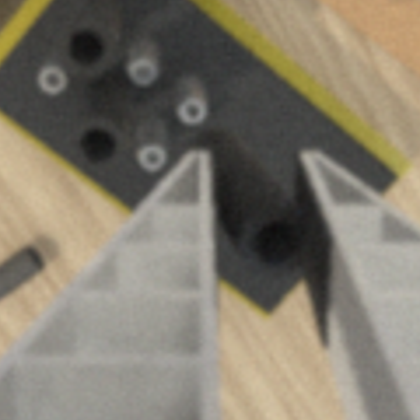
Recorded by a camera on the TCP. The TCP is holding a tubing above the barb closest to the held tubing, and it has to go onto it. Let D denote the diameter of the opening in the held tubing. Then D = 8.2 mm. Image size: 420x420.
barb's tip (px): [192, 111]
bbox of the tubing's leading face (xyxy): [186, 126, 244, 184]
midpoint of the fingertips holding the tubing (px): [253, 196]
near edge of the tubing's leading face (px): [210, 127]
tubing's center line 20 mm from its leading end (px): [238, 188]
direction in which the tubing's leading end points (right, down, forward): [-0.20, -0.29, 0.94]
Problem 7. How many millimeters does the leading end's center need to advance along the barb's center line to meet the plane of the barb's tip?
Can't tell exactly at this size: probably 26 to 48 mm. A closer look would settle it.
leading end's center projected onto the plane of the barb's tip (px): [207, 118]
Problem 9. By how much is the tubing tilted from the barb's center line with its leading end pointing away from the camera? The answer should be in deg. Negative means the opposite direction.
-2
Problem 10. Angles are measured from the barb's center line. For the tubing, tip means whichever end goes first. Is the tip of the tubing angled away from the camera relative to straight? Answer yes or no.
no
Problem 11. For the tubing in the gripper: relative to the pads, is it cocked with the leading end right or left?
left
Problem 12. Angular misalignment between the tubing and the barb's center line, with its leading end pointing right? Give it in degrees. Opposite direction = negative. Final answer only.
-9
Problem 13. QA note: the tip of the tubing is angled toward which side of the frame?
Left
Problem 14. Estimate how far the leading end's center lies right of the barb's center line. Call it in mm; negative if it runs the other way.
+3.3
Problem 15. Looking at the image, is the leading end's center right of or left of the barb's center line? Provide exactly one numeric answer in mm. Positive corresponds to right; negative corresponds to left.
+3.3
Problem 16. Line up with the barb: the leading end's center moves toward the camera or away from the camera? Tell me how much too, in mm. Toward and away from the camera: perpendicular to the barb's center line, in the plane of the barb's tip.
toward, 2.4 mm
